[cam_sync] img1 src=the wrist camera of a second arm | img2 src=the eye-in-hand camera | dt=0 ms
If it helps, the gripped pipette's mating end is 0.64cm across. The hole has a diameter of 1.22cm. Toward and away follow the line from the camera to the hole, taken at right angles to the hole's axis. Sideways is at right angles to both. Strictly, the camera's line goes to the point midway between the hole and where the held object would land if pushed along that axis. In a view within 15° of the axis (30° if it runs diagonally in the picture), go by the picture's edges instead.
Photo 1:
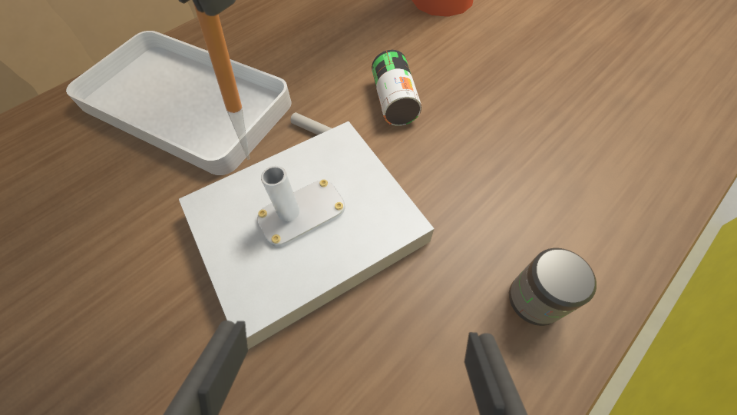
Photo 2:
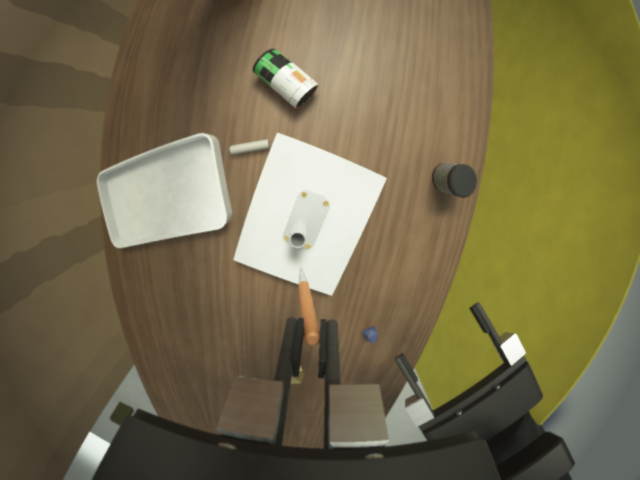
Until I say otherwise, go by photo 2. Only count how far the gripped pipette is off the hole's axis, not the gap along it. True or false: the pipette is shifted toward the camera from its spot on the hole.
False

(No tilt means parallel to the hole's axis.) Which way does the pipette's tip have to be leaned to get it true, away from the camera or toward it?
Toward

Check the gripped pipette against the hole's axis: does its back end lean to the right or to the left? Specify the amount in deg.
right, 5 degrees

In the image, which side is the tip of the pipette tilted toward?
Left
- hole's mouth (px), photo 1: (273, 175)
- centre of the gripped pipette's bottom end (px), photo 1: (248, 158)
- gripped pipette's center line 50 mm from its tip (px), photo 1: (225, 77)
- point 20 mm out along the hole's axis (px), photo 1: (264, 153)
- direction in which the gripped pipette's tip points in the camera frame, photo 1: [-0.10, 0.51, 0.85]
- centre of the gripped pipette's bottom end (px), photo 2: (300, 266)
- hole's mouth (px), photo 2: (297, 239)
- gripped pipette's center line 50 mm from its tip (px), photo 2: (305, 297)
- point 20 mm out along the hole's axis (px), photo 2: (296, 247)
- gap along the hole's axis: 30 mm
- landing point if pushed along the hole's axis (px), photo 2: (302, 252)
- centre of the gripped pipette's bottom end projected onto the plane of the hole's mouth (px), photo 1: (264, 191)
